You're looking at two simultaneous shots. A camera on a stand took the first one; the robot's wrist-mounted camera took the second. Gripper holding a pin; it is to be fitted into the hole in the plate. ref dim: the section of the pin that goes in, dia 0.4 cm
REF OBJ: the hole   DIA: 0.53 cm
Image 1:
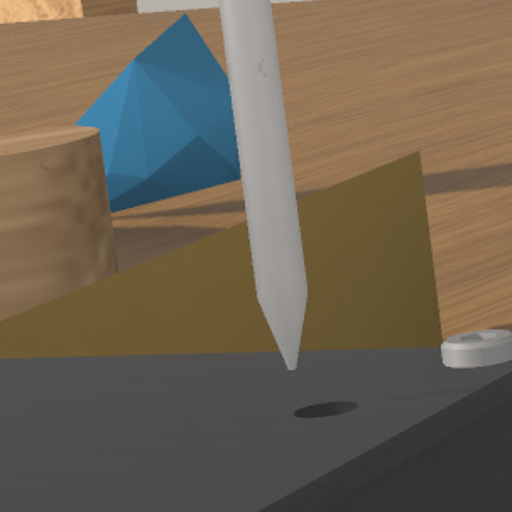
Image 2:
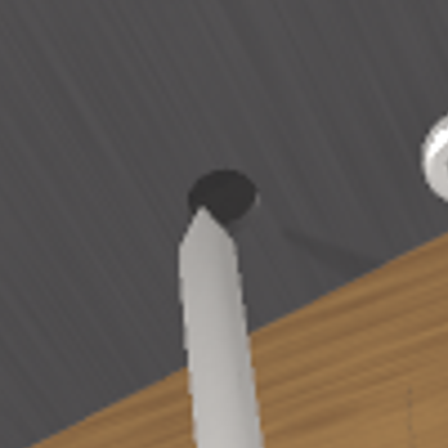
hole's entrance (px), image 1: [326, 409]
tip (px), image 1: [292, 369]
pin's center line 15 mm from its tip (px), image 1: [268, 182]
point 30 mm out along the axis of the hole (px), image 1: [277, 33]
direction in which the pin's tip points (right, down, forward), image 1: [0.11, 0.99, 0.12]
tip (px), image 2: [201, 211]
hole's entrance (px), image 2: [222, 203]
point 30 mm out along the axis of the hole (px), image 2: [255, 445]
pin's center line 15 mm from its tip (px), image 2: [215, 325]
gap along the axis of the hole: 4 mm
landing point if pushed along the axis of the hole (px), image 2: [198, 187]
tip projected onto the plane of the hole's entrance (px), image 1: [297, 412]
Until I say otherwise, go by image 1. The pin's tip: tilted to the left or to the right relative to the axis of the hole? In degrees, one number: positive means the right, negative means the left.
0.0
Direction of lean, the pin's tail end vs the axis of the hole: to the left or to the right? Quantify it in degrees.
0.0°
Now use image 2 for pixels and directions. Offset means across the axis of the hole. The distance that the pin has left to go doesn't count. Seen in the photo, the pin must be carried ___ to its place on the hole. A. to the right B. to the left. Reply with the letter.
A
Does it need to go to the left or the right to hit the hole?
right
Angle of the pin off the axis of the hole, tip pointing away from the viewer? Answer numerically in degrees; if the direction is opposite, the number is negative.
0.0
